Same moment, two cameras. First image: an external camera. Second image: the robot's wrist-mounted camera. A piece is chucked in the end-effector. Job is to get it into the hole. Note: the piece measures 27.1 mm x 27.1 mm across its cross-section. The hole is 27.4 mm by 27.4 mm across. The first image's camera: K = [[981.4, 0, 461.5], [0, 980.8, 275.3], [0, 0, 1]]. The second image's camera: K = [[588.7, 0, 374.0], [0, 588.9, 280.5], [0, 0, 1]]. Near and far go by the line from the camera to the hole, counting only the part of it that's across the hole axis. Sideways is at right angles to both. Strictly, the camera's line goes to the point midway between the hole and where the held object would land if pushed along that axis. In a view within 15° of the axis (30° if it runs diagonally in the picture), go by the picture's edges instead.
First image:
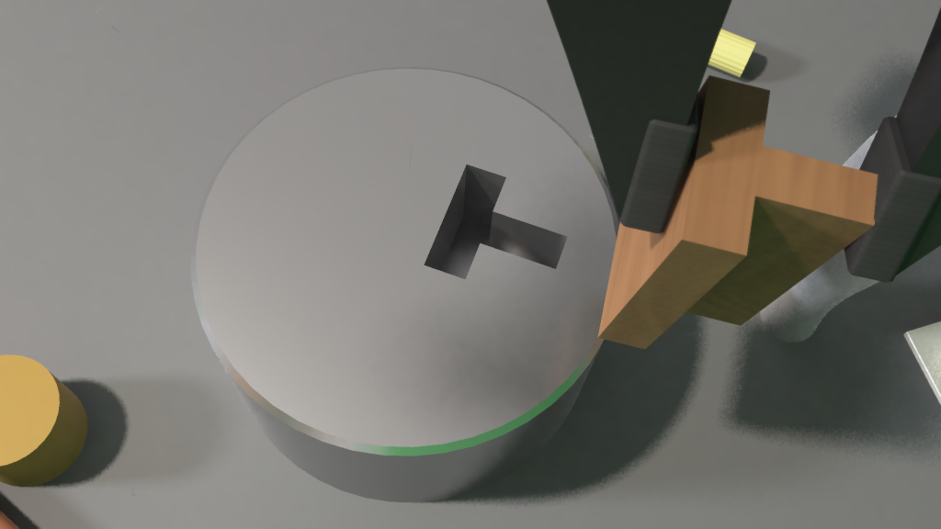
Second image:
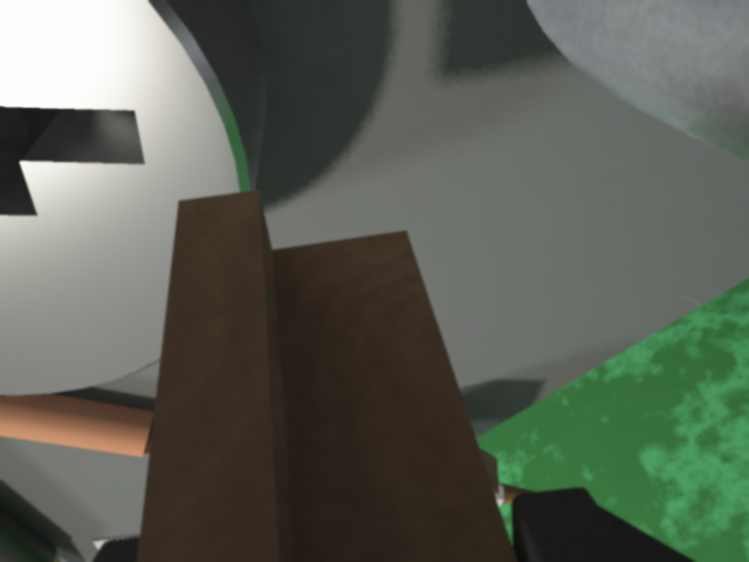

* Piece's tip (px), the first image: (676, 289)
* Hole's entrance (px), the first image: (503, 232)
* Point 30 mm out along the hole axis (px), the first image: (513, 163)
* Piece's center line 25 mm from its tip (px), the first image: (719, 246)
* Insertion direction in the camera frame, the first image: [-0.03, 0.41, 0.91]
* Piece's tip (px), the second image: (308, 268)
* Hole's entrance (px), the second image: (40, 135)
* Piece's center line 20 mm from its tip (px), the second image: (324, 388)
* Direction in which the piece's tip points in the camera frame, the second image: [-0.17, -0.68, 0.71]
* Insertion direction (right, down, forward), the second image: [-0.09, -0.63, 0.77]
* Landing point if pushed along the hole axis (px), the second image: (308, 195)
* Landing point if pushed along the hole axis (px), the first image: (656, 324)
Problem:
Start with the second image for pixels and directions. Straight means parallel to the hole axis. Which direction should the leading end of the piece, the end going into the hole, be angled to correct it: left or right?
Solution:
right
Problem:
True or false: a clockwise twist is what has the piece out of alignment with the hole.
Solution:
False
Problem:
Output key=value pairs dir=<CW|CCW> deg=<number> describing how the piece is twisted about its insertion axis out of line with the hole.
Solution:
dir=CCW deg=7.4
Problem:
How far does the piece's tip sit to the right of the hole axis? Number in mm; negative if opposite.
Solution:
39
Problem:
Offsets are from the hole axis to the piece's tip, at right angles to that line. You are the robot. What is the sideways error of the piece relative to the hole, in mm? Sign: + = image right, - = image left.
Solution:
+39 mm
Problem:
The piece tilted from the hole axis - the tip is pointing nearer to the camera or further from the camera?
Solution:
Nearer
